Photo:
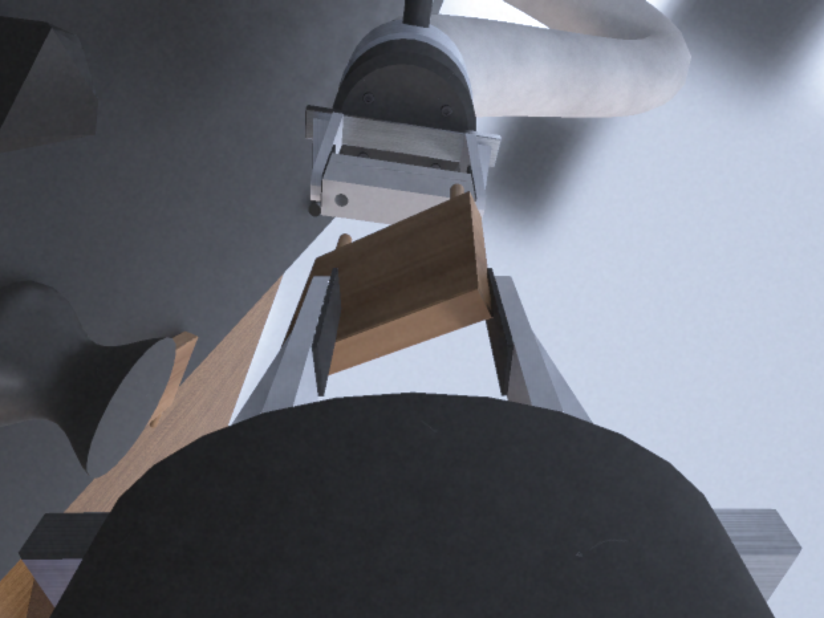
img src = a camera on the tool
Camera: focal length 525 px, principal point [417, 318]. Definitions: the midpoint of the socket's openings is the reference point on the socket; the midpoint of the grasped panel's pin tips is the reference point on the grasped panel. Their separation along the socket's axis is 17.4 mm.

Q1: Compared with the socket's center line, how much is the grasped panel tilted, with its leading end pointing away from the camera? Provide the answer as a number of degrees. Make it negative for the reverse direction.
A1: 1
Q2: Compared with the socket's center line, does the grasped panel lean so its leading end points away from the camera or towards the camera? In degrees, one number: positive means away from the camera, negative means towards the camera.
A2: 1
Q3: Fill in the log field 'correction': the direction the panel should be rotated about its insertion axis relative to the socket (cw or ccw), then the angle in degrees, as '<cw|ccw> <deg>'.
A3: cw 35
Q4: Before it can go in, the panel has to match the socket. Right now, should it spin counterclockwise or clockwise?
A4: clockwise
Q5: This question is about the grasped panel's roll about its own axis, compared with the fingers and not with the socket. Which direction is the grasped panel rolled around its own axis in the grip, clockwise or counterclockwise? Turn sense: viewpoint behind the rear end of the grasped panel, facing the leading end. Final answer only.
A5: Counterclockwise
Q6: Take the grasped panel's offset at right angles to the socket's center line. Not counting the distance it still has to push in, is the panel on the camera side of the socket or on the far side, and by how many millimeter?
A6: On the camera side, 7 mm.
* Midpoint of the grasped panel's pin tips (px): [399, 214]
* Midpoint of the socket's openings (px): [397, 208]
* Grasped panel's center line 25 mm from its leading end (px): [392, 255]
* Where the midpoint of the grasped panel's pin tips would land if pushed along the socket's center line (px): [401, 190]
